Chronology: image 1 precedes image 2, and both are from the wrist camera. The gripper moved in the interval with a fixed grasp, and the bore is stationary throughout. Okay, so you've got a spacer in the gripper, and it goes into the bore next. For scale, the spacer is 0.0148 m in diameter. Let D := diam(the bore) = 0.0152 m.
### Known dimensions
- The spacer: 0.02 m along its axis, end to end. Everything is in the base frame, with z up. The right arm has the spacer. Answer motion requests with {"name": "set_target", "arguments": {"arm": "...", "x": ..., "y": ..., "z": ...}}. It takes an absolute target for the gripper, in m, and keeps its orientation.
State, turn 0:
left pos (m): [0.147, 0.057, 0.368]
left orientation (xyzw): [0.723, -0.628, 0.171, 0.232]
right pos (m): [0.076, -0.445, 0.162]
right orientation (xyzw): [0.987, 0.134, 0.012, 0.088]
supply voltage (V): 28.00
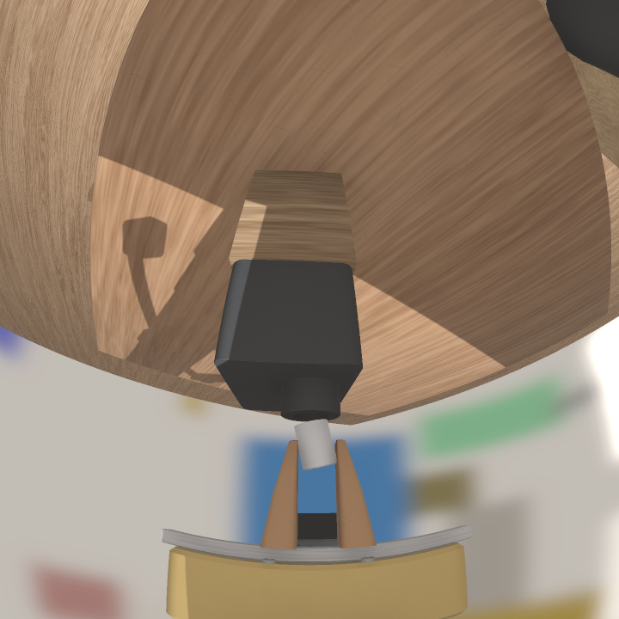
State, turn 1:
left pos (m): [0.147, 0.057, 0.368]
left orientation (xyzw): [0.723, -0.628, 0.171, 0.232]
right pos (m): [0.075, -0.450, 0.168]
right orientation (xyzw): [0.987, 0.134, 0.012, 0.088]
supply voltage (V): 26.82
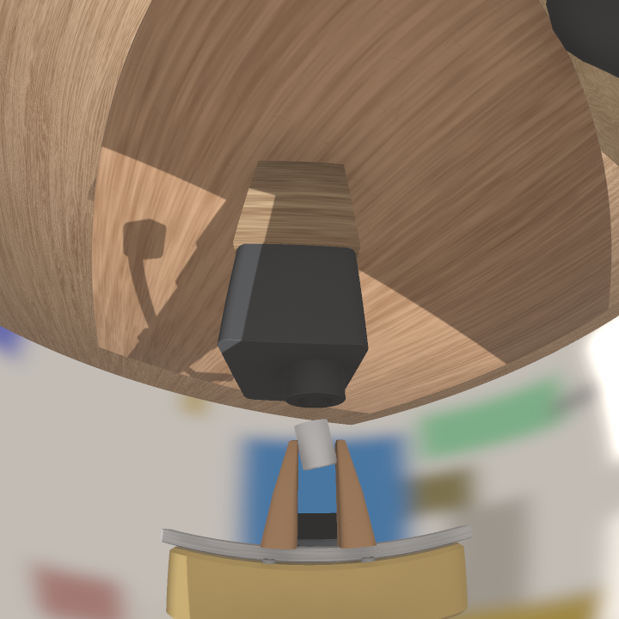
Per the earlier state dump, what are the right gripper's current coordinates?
[0.075, -0.450, 0.168]
